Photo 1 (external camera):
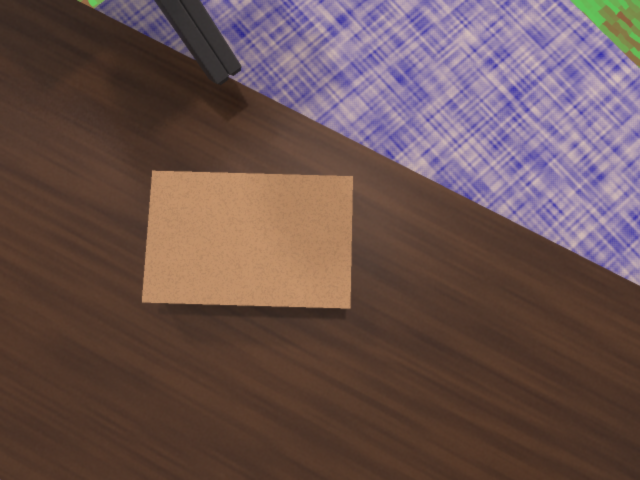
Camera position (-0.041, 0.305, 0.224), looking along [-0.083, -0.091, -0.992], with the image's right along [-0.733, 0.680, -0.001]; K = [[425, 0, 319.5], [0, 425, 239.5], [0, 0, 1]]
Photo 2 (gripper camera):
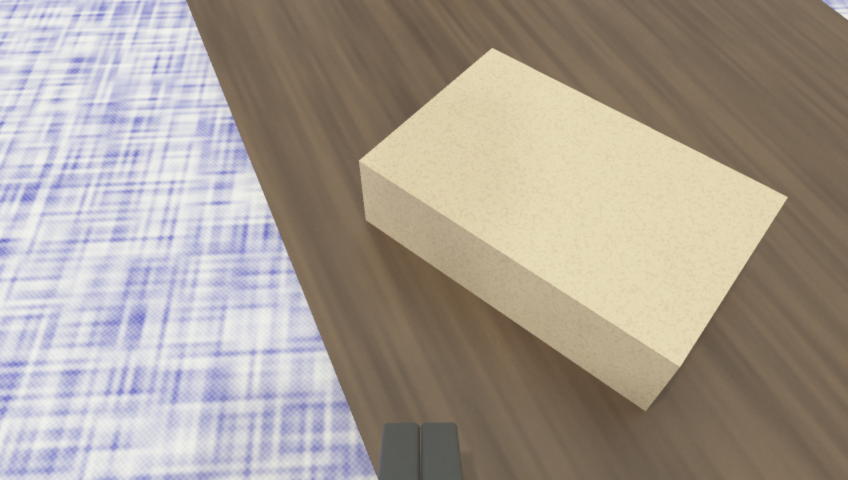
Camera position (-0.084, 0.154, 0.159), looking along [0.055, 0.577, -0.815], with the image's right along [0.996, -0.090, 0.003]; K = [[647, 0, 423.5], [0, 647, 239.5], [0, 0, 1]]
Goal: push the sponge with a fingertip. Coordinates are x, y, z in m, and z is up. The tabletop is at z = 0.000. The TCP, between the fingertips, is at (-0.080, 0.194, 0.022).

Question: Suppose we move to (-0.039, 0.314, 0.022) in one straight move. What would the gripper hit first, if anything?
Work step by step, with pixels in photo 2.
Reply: Path of the gripper's tip: (420, 463) to (518, 70)
Height above the table: 0.022 m to 0.022 m
After 0.049 m, a finger hits the sponge at (493, 247).
Answer: The sponge
